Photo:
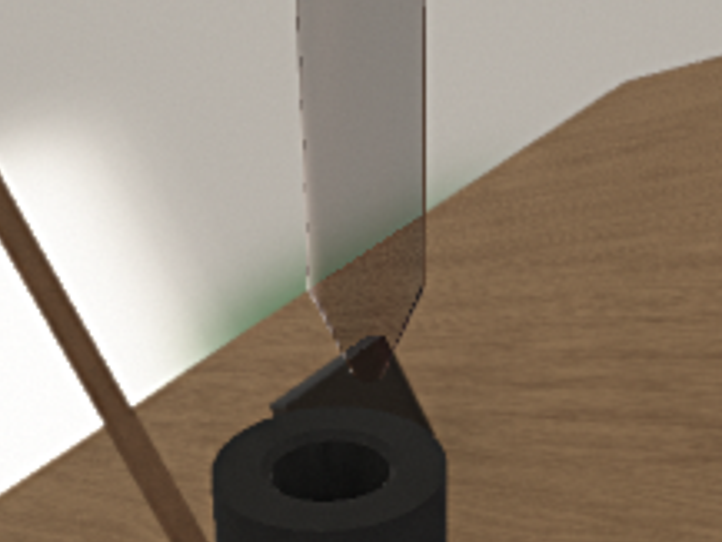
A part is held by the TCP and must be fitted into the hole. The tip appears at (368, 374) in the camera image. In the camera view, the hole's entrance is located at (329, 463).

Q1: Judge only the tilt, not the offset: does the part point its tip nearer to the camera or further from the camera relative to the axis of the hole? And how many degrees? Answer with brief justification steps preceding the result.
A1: Tip at (368, 374)
30 mm back along its center line: (361, 43)
If it were straight, that would be at (361, 37)
The difference has a component of 5.1 px nearer to the camera
At about 2.71 px/mm, that's 5.1 / 2.71 = 1.9 mm
Its back end leans asin(1.9 / 30) = 4° that way, so its tip points further from the camera
Answer: Further, 4°

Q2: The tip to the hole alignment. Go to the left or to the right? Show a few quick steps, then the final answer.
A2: Tip at (368, 374), hole at (329, 463)
Gap along the axis ≈ 7.8 mm
Pushed straight in, it lands at (369, 452)
Its miss has a component of 40.3 px to the right
Scale that way ≈ 11.23 px/mm
Offset = 40.3 / 11.23 = 3.6 mm
Answer: Left

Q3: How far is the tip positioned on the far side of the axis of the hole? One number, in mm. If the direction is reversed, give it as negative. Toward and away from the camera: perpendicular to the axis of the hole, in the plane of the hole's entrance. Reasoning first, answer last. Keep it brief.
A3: Tip at (368, 374), hole at (329, 463)
Gap along the axis ≈ 7.8 mm
Pushed straight in, it lands at (369, 452)
Its miss has a component of 9.7 px further from the camera
Scale that way ≈ 5.83 px/mm
Offset = 9.7 / 5.83 = 1.7 mm
Answer: +1.7

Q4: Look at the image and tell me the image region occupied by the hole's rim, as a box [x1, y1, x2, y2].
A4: [269, 433, 389, 496]

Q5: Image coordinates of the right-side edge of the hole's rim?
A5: (389, 461)

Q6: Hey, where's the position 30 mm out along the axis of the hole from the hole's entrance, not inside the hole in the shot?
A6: (319, 138)

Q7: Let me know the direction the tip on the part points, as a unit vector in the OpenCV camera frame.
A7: [0.00, 0.91, 0.41]

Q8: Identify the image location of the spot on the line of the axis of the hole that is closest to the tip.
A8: (327, 385)
